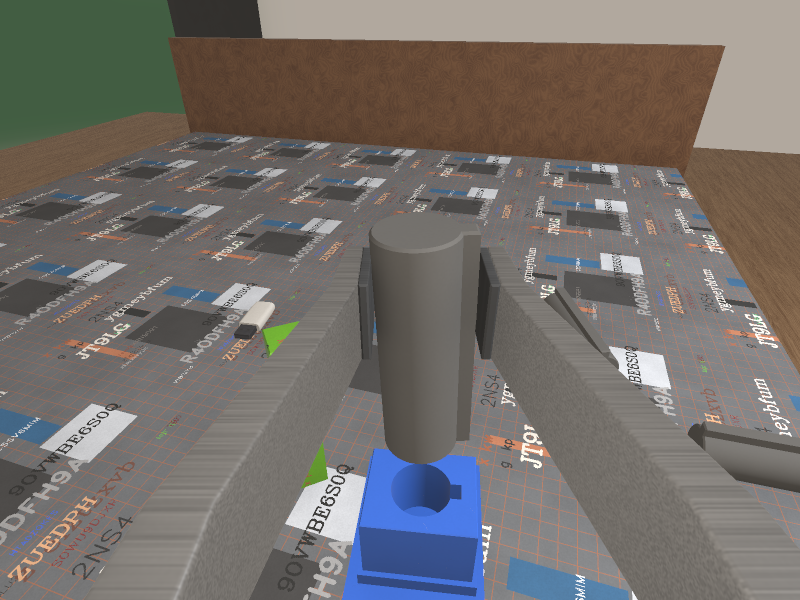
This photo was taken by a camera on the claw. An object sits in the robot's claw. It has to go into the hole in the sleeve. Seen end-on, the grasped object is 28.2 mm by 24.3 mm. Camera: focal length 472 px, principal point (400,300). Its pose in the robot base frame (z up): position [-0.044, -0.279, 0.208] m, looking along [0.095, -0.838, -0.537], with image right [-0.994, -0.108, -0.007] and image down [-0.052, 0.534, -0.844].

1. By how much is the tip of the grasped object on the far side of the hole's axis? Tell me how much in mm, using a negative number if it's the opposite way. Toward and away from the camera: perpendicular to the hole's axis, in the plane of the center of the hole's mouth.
-10.2
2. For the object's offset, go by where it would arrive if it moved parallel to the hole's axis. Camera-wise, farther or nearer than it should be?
Nearer
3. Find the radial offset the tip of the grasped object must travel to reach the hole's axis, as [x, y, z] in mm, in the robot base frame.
[-0.2, -10.2, 0.0]
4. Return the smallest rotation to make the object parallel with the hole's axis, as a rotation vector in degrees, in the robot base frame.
[0, -2, 0]
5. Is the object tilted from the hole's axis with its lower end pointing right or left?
Right
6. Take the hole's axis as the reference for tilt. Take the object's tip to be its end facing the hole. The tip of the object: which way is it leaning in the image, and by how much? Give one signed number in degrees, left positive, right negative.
-2°
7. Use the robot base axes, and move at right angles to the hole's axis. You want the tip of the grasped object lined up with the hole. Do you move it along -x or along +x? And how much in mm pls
-x, 0.2 mm
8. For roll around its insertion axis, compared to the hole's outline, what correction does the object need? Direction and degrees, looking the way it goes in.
Clockwise 6°
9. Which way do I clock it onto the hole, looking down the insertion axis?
Clockwise
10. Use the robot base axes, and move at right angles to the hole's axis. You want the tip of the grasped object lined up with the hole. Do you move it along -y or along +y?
-y
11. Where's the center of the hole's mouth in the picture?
(421,488)
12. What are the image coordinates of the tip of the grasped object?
(420,436)
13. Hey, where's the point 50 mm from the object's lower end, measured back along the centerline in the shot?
(418,313)
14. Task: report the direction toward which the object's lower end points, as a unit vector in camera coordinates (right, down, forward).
[0.04, 0.85, 0.53]
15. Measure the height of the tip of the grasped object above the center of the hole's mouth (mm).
42.4 mm
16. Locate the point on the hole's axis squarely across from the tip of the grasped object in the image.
(423,413)
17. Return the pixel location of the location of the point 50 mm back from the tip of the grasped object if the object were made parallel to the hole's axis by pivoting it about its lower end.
(423,314)
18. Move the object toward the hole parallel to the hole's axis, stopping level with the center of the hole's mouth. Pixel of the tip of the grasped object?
(418,511)
